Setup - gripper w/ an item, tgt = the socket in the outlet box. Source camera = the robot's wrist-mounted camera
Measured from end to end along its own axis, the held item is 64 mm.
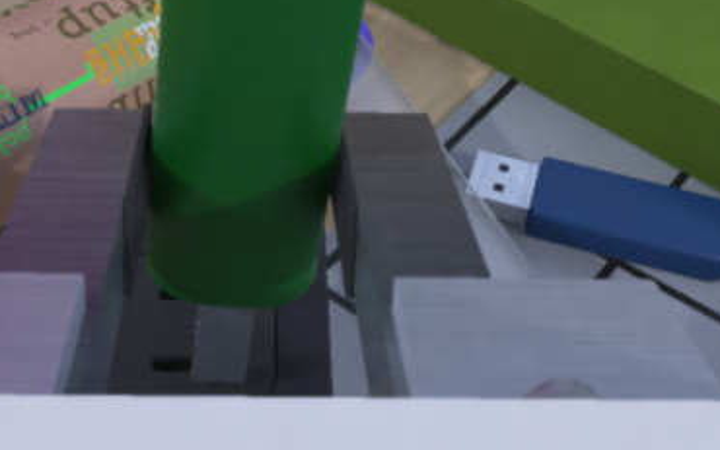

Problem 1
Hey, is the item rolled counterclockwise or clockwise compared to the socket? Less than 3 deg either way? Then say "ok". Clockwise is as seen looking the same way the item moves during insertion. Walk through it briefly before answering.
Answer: Across its tip, its midline runs from [193, 336] to [244, 339]
Matched to the socket, that would run from [193, 335] to [244, 339]
So it's rolled about 1° counterclockwise
=> ok
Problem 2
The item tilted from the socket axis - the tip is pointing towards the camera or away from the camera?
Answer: away
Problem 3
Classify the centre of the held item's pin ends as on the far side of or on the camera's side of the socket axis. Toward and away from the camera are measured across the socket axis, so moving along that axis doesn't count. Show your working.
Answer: Tip at [219, 337], socket at [184, 327]
Gap along the axis ≈ 1.9 mm
Pushed straight in, it lands at [219, 348]
Its miss has a component of 21.7 px towards the camera
Scale that way ≈ 5.67 px/mm
Offset = 21.7 / 5.67 = 3.8 mm
=> camera's side
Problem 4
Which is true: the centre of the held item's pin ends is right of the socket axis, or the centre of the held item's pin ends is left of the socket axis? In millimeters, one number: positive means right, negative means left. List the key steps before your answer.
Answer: Tip at [219, 337], socket at [184, 327]
Gap along the axis ≈ 1.9 mm
Pushed straight in, it lands at [219, 348]
Its miss has a component of 34.5 px right
Scale that way ≈ 8.0 px/mm
Offset = 34.5 / 8.0 = 4.3 mm
=> 4.3
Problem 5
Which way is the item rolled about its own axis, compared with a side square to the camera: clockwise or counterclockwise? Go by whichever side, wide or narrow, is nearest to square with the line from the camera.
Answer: counterclockwise
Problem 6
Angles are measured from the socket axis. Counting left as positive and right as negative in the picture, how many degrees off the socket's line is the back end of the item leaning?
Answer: -4°
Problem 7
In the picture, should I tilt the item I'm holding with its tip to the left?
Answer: No
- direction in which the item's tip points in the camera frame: [-0.11, 0.76, 0.64]
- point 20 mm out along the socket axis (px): [182, 203]
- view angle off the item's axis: 40 deg
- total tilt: 7 deg
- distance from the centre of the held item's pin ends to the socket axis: 5.8 mm
